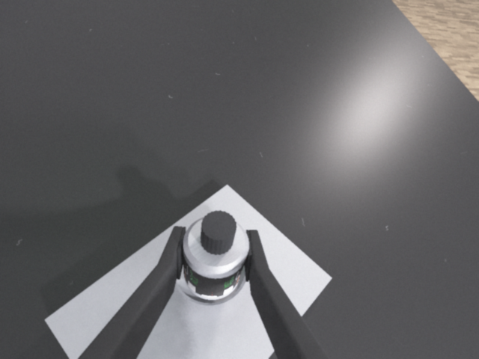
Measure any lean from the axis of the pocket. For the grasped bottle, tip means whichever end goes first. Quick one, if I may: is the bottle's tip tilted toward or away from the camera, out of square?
Toward
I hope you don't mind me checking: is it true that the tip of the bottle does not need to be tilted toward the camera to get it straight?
Yes
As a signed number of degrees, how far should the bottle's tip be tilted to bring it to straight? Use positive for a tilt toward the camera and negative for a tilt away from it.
-4°
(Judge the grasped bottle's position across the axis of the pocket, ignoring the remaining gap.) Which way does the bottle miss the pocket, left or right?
right
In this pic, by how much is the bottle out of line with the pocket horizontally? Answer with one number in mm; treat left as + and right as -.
-1.5 mm
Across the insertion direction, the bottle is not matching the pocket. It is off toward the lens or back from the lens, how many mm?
Toward the lens, 5.7 mm.
